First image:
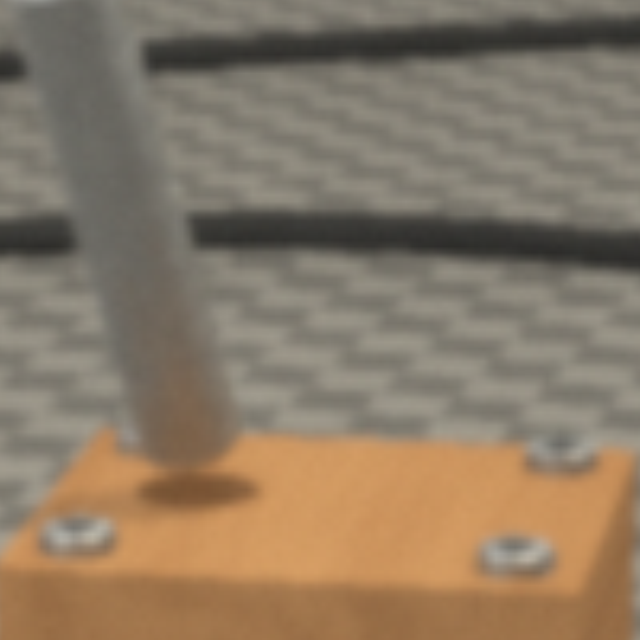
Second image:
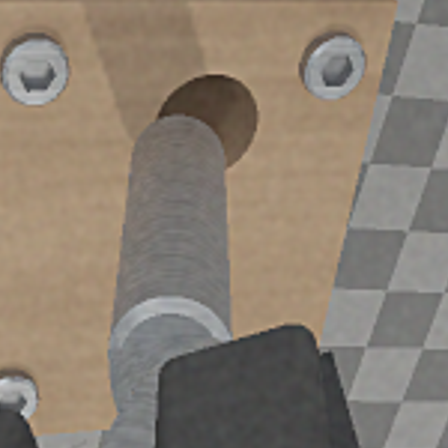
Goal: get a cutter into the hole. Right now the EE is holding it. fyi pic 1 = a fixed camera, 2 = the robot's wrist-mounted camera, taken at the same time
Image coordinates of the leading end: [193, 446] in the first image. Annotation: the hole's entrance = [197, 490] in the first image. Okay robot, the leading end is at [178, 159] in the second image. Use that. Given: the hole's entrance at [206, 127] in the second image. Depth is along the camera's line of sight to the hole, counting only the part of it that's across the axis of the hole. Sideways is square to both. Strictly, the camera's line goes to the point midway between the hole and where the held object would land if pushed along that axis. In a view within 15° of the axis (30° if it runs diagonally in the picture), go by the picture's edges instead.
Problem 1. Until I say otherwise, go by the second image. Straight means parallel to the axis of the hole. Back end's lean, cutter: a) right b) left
b
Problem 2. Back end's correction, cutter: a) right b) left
a
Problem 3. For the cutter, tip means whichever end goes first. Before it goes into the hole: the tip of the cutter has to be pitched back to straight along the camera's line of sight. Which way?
Toward the lens
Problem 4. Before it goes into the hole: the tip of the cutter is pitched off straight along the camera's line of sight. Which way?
Away from the lens
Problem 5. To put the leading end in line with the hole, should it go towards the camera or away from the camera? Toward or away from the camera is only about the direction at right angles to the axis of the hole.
away
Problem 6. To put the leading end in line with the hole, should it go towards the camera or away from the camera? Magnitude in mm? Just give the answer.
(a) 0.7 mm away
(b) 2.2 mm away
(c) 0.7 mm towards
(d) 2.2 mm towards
b
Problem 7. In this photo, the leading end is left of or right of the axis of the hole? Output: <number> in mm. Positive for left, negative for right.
3.6
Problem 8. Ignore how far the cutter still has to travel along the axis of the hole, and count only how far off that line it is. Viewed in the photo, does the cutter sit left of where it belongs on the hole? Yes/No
Yes
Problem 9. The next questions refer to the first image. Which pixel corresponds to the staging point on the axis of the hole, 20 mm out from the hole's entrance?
[194, 239]
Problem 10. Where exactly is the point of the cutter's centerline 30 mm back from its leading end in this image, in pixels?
[98, 114]
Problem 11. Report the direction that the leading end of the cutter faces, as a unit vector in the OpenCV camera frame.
[0.25, 0.71, 0.66]
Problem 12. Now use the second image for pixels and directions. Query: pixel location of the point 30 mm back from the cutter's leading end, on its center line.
[173, 287]
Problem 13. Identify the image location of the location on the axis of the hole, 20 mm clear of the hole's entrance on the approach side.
[284, 240]
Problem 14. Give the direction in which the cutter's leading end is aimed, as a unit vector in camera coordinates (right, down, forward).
[0.03, -0.55, 0.83]
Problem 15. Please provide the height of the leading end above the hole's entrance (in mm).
4.8 mm
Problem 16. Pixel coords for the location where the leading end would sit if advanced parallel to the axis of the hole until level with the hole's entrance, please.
[161, 134]
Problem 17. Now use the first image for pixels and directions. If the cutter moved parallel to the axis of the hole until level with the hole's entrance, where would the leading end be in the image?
[193, 505]
